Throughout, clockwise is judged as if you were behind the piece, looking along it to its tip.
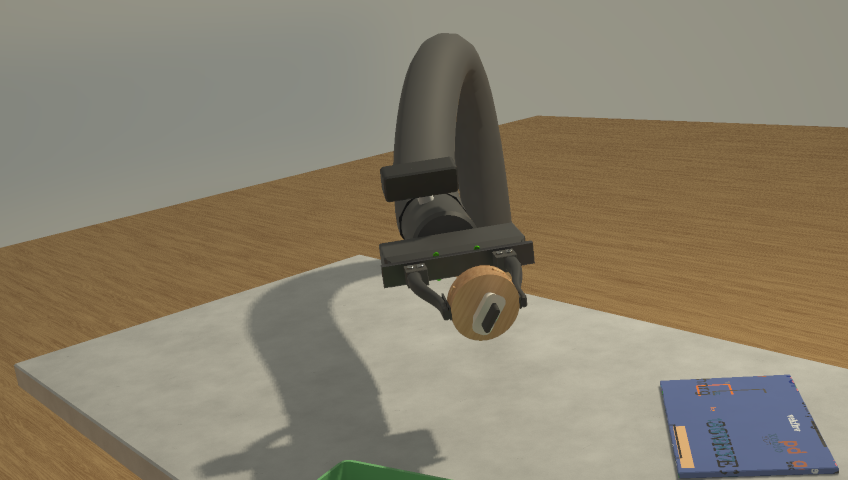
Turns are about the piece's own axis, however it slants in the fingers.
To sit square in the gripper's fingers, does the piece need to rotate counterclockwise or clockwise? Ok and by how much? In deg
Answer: 32° clockwise
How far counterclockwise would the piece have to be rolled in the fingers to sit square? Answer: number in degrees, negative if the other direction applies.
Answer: -32
